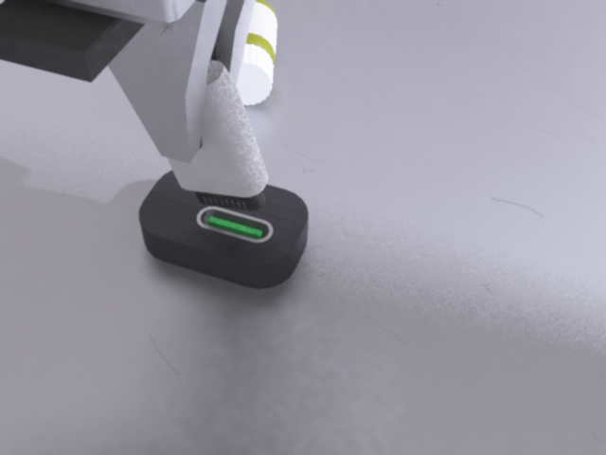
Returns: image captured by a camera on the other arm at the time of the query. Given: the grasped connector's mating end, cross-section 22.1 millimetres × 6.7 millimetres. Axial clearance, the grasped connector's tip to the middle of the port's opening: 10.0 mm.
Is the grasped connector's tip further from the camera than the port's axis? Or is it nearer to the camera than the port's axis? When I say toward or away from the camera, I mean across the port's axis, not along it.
Further
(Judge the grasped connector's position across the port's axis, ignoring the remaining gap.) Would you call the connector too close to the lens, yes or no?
No
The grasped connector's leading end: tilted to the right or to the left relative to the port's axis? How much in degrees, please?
13.0° right
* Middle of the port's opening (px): (234, 224)
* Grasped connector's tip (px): (231, 200)
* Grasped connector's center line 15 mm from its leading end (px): (217, 165)
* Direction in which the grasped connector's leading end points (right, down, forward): [0.20, 0.64, 0.74]
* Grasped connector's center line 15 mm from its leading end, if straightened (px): (228, 163)
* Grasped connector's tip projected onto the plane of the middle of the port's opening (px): (233, 222)
